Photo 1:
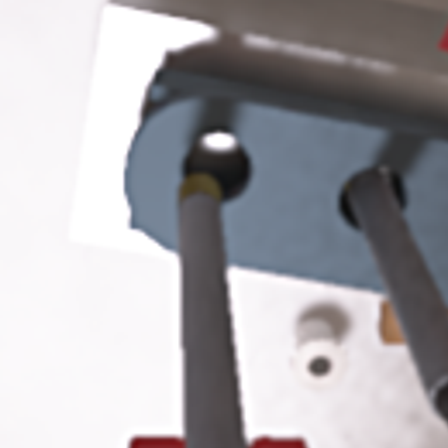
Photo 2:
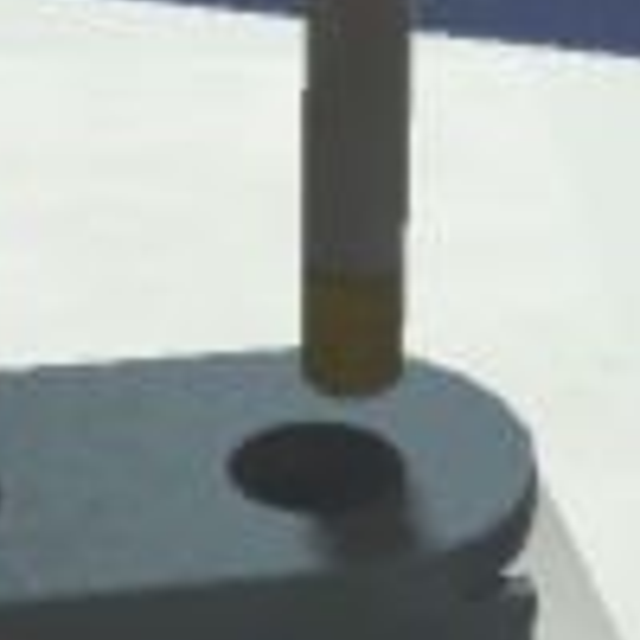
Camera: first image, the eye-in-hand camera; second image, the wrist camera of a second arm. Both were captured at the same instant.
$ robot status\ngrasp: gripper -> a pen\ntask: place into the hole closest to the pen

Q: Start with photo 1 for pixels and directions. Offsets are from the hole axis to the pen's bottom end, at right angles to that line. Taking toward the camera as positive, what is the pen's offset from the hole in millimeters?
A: -2.0 mm
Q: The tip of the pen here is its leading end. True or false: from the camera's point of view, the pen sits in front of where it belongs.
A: False
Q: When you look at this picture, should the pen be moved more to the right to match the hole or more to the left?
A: right
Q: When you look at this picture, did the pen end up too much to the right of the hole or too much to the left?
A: left
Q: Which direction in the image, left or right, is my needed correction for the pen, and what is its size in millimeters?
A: Right, 4.3 mm
